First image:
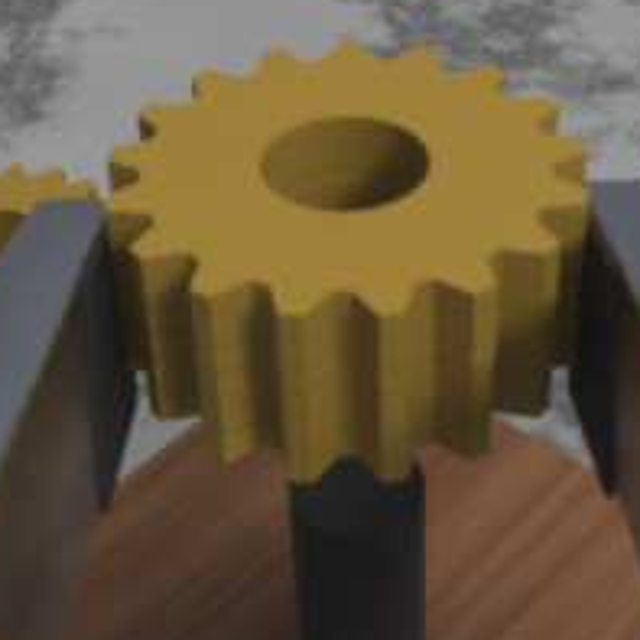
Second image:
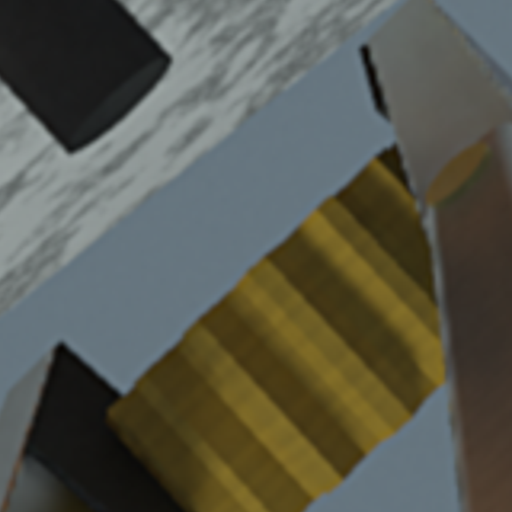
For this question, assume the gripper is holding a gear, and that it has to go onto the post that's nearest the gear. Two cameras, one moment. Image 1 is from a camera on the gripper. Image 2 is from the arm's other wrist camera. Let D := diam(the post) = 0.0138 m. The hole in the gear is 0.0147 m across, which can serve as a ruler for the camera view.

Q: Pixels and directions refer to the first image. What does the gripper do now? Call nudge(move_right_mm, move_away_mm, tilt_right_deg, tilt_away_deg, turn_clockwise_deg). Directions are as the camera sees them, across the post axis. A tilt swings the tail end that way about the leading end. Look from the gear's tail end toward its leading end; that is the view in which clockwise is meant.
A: nudge(0.0, 0.0, 0, 0, 0)

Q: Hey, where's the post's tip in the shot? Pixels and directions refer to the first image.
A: [356, 484]

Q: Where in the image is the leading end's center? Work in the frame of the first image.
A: [350, 320]

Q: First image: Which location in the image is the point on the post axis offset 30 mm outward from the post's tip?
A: [347, 242]

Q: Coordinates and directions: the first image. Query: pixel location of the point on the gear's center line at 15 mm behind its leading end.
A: [346, 186]

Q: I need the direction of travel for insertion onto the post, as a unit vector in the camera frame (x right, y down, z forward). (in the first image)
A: [0.04, 0.83, 0.55]

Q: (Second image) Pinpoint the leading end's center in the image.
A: [269, 266]

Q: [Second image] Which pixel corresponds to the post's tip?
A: [120, 105]

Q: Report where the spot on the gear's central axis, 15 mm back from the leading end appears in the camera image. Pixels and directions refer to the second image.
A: [378, 384]

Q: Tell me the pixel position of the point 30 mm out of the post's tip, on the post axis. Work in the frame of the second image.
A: [334, 336]

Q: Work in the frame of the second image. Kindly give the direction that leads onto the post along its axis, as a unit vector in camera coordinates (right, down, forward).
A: [-0.68, -0.72, 0.12]

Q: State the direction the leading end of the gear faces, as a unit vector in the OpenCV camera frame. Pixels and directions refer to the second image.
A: [-0.68, -0.72, 0.12]

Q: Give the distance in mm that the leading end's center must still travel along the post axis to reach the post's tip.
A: 21.1 mm

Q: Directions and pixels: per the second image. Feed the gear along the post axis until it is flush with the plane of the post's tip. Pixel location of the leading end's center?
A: [120, 105]

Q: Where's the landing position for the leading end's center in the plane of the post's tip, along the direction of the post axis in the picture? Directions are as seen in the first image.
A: [356, 484]

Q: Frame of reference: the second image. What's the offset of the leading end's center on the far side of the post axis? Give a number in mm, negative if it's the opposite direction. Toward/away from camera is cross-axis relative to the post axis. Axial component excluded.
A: 0.0
